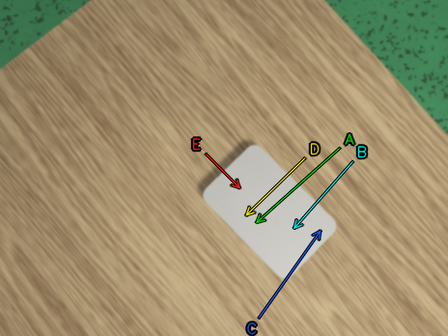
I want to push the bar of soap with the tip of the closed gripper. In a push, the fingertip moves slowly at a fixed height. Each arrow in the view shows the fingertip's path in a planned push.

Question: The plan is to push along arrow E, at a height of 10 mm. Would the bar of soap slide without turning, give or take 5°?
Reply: Yes
